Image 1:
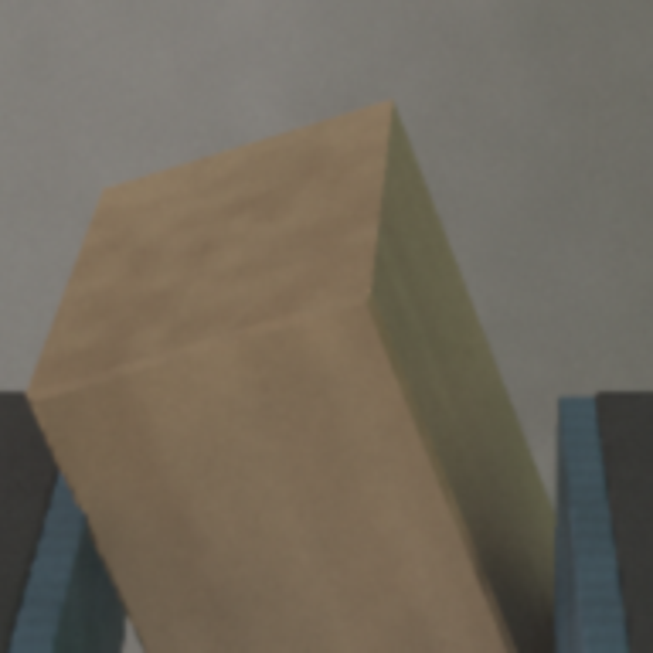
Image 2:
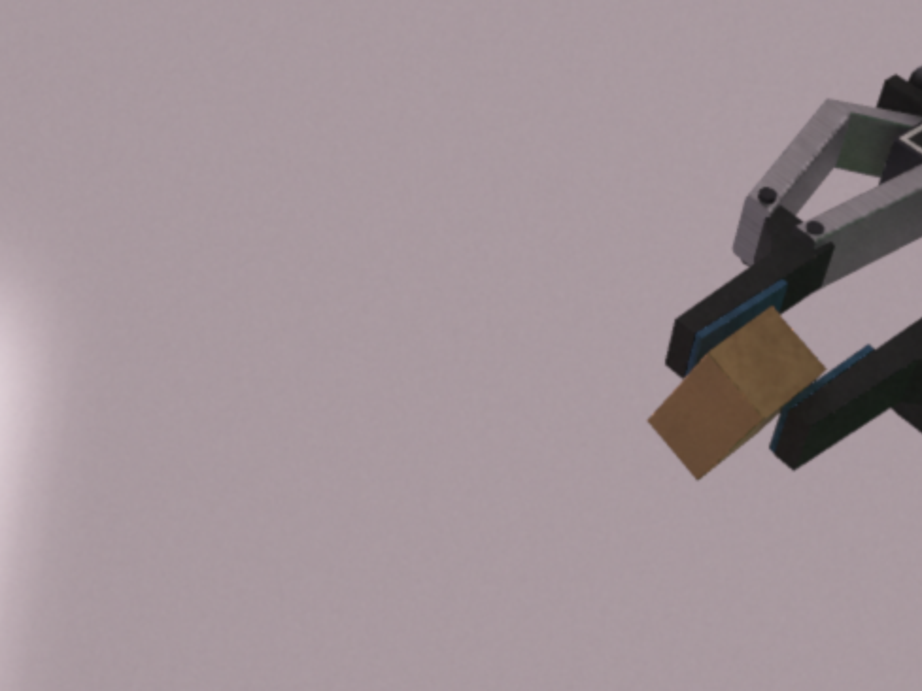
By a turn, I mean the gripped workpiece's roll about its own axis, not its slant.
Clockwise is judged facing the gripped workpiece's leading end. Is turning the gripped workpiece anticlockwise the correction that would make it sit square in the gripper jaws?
Yes

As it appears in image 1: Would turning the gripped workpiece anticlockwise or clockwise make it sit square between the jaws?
Clockwise

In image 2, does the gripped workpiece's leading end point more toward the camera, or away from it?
Toward
